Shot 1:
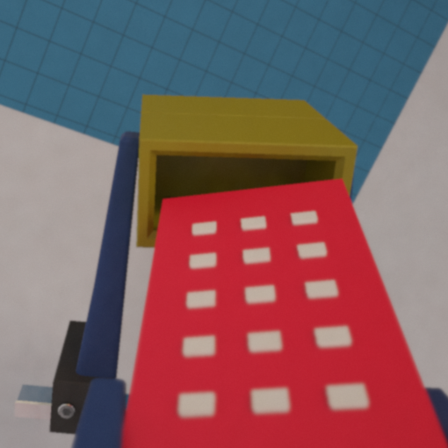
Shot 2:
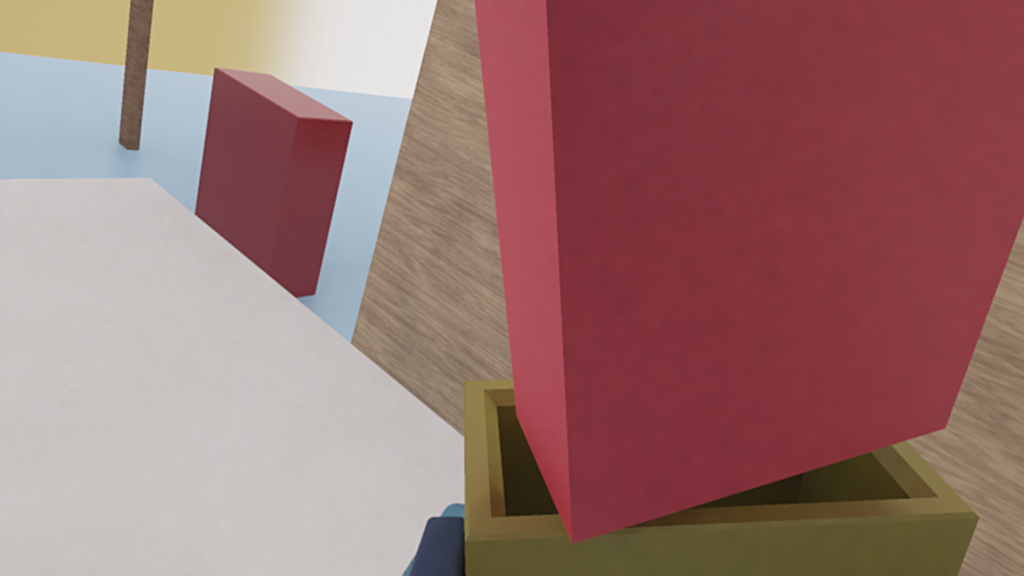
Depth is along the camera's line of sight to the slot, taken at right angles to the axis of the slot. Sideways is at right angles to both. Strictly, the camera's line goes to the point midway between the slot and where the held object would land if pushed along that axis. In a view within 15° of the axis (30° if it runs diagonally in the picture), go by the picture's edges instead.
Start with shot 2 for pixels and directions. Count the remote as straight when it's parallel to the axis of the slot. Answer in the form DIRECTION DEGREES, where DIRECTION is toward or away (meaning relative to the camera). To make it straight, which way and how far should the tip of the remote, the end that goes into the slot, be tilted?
toward 10
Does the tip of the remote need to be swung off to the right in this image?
No.
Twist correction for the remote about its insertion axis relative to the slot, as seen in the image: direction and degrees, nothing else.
clockwise 12°
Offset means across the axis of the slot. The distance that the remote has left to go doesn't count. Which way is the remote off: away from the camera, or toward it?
toward
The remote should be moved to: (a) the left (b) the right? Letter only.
a
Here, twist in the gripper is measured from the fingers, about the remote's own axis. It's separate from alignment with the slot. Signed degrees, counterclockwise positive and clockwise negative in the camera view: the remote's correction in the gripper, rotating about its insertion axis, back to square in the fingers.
-12°
